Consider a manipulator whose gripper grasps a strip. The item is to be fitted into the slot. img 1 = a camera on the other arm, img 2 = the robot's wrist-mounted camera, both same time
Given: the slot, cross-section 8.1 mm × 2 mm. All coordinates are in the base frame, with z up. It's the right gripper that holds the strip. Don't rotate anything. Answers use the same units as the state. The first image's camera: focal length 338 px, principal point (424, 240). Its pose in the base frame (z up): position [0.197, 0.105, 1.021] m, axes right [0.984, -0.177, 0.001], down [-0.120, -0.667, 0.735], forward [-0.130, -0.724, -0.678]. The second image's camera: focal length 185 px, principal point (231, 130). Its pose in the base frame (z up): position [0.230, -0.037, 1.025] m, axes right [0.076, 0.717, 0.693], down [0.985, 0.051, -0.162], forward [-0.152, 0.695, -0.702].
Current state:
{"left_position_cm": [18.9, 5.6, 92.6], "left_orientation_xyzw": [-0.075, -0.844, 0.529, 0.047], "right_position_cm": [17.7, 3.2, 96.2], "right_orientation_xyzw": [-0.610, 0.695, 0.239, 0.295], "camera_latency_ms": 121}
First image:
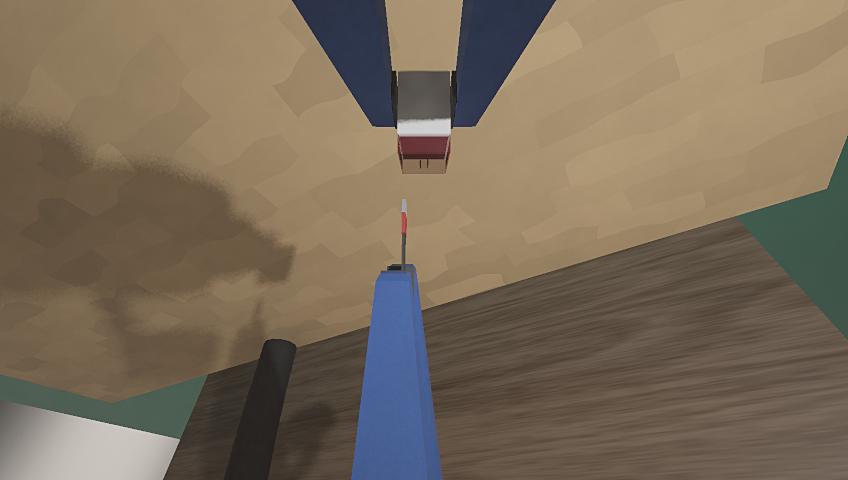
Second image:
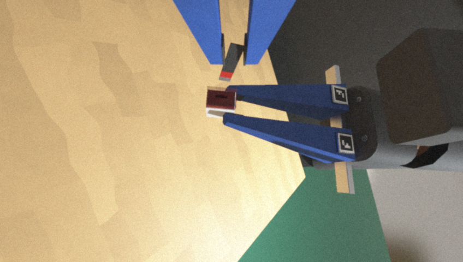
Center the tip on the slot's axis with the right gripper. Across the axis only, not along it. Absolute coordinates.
[18.3, 3.1, 96.2]

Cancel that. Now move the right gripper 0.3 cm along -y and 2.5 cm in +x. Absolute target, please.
[20.2, 2.9, 96.2]
